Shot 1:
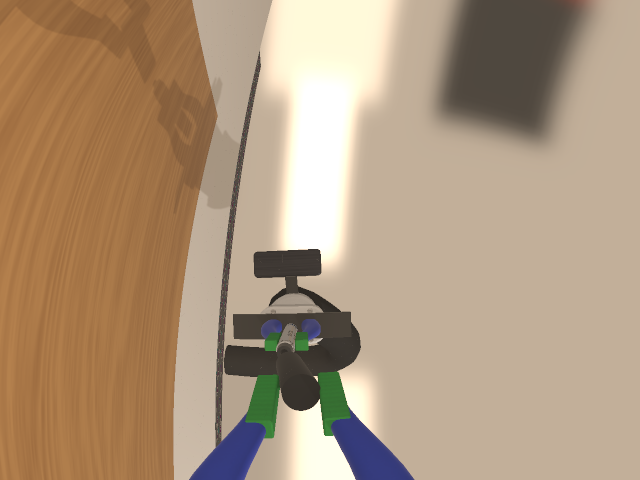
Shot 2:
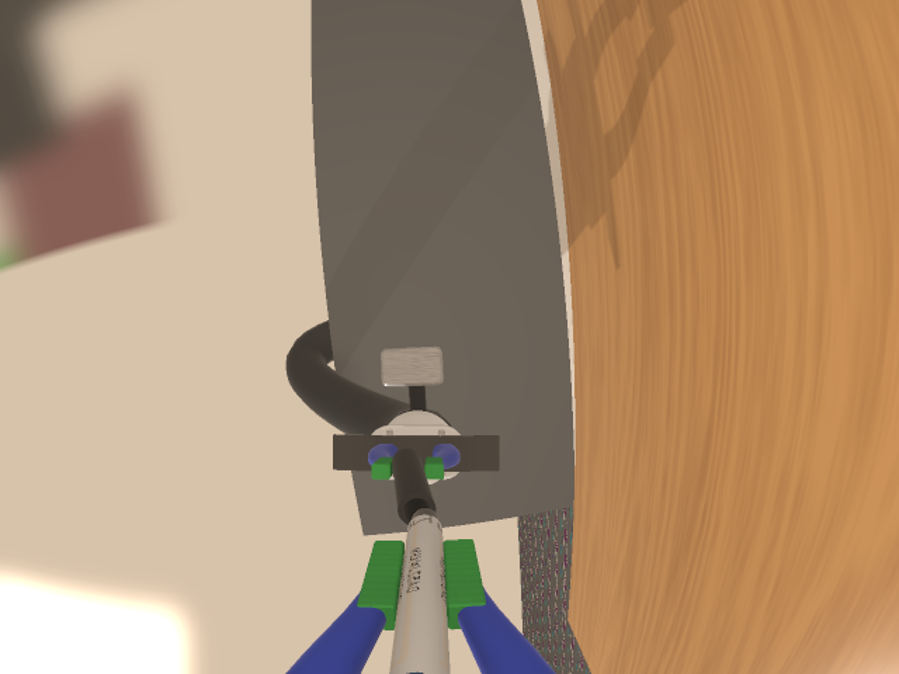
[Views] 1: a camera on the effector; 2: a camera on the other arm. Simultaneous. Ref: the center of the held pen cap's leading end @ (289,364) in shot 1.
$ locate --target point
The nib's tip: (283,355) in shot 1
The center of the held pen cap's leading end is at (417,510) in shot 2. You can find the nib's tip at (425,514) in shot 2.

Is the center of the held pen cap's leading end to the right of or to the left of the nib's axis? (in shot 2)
left

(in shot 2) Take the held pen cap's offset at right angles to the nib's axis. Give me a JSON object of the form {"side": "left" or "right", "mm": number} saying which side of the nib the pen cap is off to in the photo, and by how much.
{"side": "left", "mm": 3.1}

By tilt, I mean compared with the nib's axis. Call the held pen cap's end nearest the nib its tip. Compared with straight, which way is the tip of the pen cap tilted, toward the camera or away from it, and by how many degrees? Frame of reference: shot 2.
Away from the camera, 3°

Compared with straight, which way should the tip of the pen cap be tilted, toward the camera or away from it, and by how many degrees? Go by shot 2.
Toward the camera, 3°

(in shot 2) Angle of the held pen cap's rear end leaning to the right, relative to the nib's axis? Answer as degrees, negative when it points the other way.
-7

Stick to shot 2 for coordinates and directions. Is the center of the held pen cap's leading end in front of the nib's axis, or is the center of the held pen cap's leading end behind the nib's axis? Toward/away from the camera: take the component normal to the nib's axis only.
behind

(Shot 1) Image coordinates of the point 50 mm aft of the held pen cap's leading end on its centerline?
(299,389)

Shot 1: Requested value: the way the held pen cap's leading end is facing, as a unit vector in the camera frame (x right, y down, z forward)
[-0.17, 0.20, 0.97]

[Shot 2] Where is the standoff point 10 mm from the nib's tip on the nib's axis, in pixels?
(426,503)

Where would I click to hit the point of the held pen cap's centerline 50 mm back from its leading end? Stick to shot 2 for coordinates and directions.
(407,465)

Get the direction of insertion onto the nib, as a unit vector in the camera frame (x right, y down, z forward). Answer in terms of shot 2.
[0.04, 0.00, -1.00]

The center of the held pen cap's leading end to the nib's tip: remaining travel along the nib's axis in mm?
10.3 mm

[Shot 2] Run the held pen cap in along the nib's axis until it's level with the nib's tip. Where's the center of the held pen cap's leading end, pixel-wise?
(416,521)

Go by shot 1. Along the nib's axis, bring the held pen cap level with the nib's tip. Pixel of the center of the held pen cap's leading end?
(290,359)
